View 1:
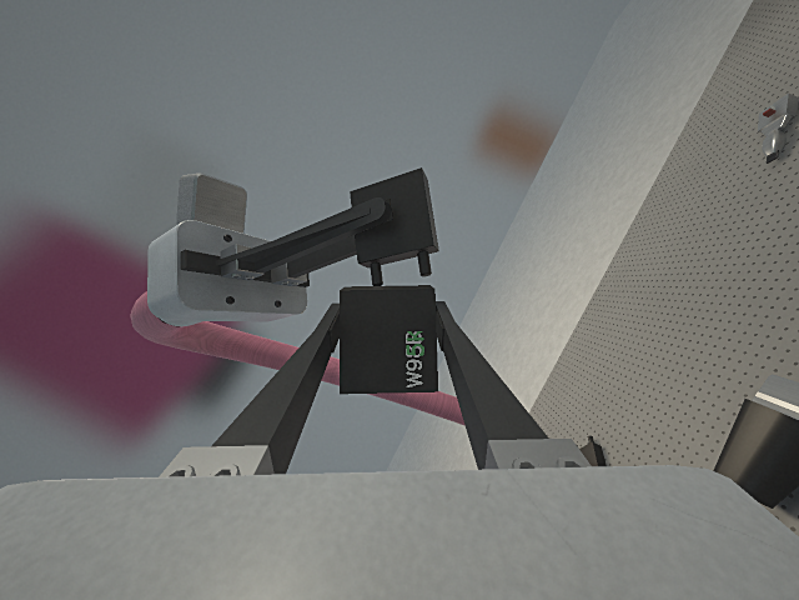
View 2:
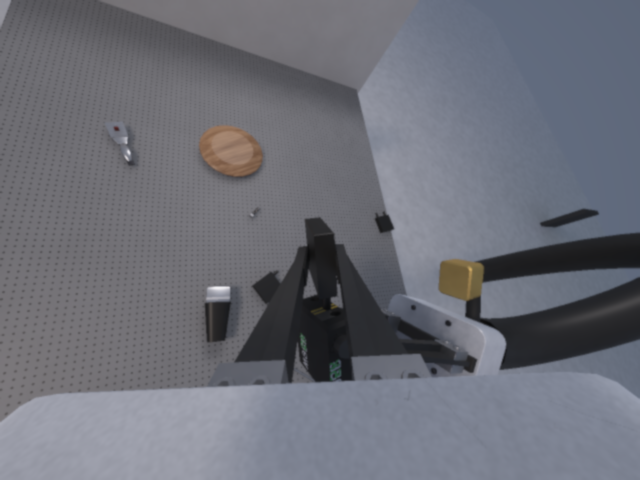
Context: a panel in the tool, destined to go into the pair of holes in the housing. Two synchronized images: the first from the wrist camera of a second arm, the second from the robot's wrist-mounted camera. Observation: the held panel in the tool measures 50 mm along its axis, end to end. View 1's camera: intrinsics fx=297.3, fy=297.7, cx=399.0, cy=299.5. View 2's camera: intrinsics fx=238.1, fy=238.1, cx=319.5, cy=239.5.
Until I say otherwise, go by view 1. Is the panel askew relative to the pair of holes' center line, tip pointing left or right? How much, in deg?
right, 6 degrees
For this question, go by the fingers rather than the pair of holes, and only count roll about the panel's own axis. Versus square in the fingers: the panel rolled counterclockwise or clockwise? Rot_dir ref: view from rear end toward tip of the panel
counterclockwise
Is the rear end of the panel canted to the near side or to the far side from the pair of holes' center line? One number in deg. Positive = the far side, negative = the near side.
4
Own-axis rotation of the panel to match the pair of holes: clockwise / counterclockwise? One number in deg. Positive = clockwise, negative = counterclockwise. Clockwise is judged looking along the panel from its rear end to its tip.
-20
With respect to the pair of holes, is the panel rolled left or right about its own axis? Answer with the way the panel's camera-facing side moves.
left
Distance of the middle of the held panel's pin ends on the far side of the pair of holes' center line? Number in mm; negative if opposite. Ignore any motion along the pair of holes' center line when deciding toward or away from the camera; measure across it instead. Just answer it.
-2
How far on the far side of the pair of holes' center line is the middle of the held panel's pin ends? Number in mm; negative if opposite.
-2
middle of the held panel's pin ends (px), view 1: (401, 280)
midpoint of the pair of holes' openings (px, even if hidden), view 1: (392, 287)
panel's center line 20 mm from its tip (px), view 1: (396, 241)
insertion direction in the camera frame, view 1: [0.02, 0.99, -0.10]
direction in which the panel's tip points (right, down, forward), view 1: [0.13, 0.98, -0.16]
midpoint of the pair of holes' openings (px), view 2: (324, 305)
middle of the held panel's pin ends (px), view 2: (323, 297)
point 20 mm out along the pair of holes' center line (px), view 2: (322, 275)
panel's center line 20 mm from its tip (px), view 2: (321, 270)
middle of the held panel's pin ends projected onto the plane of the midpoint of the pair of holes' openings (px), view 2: (323, 301)
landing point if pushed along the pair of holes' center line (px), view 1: (401, 286)
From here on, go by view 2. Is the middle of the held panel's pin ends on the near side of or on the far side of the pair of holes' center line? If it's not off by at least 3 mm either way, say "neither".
far side
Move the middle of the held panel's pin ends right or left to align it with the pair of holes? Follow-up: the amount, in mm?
right, 1 mm
